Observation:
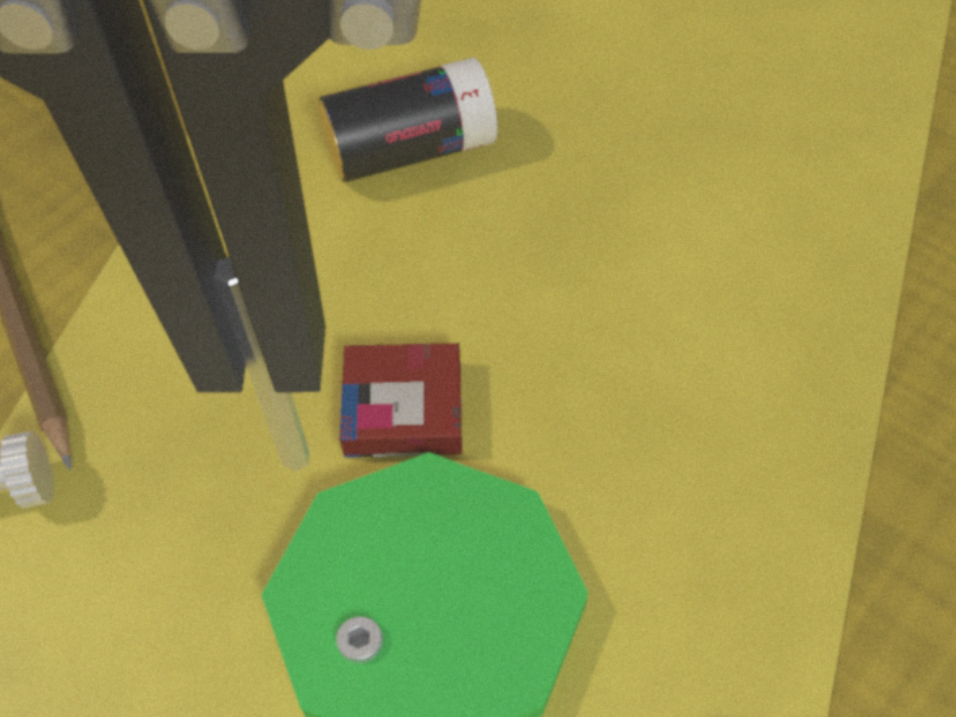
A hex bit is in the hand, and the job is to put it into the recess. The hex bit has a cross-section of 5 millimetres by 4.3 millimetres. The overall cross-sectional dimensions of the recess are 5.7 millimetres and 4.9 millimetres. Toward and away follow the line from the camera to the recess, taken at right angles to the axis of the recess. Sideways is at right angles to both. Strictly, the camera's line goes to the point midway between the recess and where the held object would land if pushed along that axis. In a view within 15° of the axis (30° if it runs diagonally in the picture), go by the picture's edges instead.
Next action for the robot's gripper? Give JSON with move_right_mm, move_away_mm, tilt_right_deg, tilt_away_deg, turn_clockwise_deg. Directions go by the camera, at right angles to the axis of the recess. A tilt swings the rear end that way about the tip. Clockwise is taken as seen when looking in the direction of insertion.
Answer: {"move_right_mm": 0.2, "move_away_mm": -0.1, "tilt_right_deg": 0, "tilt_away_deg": 0, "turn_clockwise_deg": 0}

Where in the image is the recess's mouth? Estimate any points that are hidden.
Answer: [358, 637]

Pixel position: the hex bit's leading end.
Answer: [296, 459]

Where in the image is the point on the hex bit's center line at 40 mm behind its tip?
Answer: [244, 306]

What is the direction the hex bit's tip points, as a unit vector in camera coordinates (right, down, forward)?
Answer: [-0.01, 0.46, 0.89]

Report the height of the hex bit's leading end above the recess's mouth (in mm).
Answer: 83.7 mm

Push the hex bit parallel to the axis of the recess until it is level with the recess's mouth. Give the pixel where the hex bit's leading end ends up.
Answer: [357, 637]
